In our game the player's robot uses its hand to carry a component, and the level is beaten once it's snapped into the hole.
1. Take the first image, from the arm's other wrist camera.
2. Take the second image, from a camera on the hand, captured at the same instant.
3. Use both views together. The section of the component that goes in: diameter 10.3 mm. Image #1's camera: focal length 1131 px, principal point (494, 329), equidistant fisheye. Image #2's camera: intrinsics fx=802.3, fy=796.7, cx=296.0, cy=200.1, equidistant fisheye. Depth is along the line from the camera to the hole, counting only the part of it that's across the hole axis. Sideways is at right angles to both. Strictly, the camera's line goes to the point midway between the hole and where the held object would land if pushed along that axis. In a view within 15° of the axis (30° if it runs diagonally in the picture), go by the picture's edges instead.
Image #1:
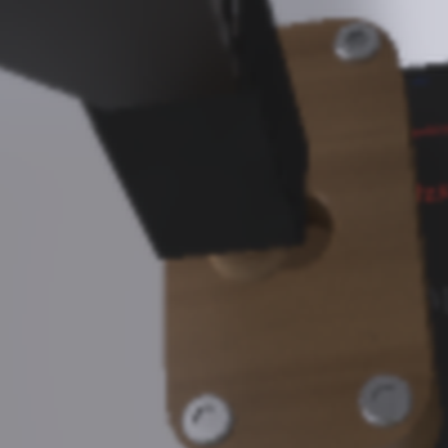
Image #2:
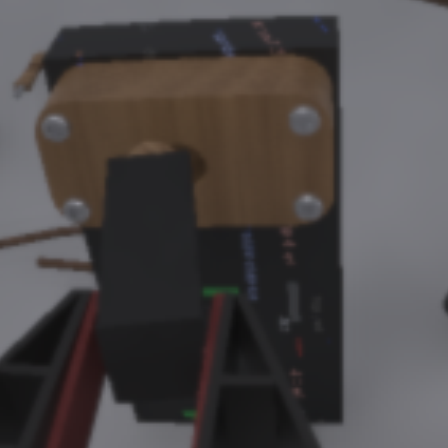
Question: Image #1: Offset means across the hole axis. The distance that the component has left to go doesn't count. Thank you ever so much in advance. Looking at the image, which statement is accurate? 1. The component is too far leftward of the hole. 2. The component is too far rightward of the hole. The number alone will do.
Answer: 1
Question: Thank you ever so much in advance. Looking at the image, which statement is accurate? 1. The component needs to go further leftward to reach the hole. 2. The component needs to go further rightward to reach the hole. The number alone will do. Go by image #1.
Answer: 2
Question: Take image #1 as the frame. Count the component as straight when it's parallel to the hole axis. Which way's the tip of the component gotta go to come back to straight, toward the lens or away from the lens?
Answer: Away
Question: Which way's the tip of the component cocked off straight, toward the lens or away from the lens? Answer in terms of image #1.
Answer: Toward
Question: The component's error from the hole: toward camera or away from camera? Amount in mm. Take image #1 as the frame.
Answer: Toward camera, 3 mm.
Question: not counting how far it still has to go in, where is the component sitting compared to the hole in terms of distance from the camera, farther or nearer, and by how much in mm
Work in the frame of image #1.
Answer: nearer, 3 mm
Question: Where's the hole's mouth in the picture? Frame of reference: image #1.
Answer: (290, 228)
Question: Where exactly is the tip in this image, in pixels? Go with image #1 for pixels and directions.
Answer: (253, 250)
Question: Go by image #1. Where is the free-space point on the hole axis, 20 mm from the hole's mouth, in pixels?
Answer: (257, 149)
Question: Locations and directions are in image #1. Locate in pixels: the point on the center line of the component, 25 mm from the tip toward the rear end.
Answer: (201, 111)
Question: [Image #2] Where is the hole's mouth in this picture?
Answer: (178, 167)
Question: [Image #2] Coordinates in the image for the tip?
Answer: (152, 161)
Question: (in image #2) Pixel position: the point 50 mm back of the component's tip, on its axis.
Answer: (156, 343)
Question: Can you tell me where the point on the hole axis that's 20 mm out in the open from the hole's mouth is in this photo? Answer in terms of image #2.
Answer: (163, 228)
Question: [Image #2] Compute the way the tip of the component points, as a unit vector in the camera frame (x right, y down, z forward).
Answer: [-0.15, -0.59, 0.80]
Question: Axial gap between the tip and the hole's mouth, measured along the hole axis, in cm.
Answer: 0.4 cm
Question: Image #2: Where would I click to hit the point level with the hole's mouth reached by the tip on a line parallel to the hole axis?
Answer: (156, 151)
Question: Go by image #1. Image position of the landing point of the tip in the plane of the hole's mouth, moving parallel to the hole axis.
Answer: (260, 262)
